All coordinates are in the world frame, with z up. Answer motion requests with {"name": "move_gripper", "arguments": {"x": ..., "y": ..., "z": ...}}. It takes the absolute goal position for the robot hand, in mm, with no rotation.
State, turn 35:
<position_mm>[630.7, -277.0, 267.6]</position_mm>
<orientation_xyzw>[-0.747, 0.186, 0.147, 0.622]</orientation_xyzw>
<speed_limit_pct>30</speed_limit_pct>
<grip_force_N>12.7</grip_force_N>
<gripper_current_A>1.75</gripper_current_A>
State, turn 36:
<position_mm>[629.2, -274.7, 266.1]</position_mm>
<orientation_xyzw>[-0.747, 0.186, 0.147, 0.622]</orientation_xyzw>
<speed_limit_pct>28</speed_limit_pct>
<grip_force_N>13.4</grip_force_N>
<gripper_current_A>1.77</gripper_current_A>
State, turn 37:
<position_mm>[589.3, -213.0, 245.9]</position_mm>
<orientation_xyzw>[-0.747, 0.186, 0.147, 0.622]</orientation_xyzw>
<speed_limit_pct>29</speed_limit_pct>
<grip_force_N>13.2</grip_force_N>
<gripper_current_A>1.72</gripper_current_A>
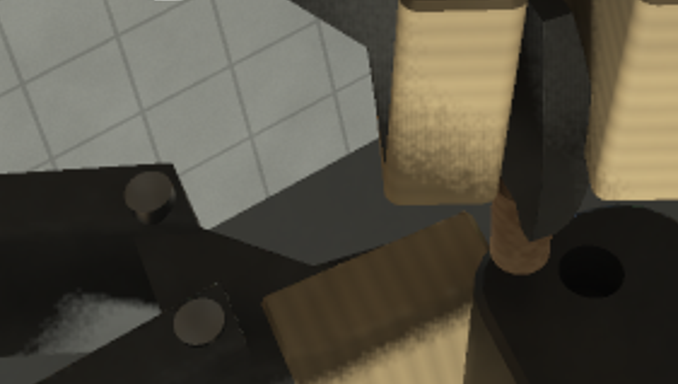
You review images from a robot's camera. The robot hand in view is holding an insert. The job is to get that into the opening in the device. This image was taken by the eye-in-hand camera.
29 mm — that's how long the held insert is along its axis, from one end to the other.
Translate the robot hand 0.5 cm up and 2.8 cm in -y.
{"name": "move_gripper", "arguments": {"x": 589.3, "y": -241.0, "z": 250.9}}
